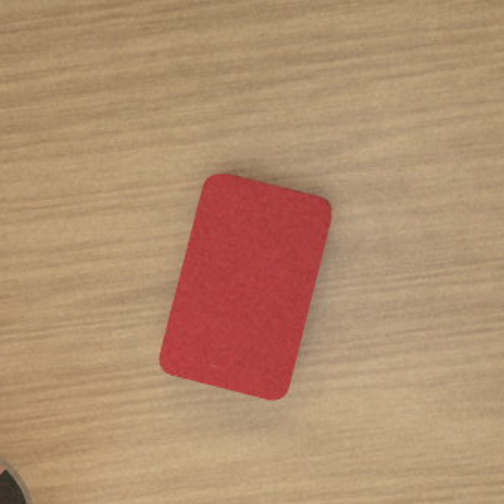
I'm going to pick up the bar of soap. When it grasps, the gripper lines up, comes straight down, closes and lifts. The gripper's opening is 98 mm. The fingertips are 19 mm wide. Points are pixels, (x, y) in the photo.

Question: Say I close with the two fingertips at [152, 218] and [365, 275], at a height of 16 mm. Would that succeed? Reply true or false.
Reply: true
